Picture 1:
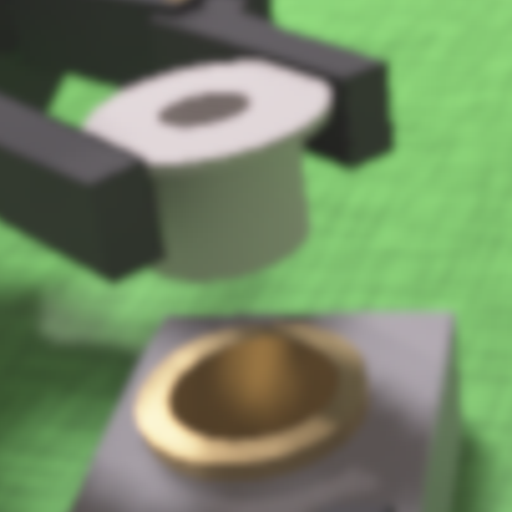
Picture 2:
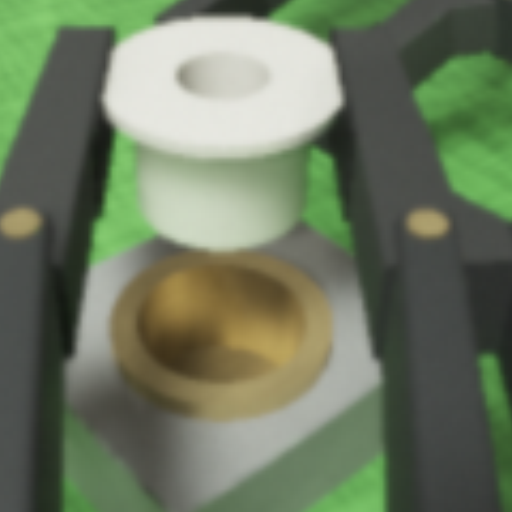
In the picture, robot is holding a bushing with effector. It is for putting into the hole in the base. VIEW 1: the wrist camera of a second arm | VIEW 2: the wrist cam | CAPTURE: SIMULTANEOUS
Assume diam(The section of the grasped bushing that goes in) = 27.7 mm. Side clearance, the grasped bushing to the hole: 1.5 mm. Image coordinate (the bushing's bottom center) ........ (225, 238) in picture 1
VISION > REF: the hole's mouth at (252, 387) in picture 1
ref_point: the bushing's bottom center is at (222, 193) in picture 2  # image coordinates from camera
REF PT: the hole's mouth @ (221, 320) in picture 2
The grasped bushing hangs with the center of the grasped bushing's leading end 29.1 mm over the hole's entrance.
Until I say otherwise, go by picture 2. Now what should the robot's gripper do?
It's lined up and straight, so push it straight in.
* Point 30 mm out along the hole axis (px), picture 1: (224, 233)
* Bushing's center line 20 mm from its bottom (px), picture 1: (206, 122)
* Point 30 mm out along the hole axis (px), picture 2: (222, 189)
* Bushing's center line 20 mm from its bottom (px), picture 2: (222, 88)
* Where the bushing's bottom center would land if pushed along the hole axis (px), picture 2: (221, 320)
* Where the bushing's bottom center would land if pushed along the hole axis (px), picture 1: (252, 387)
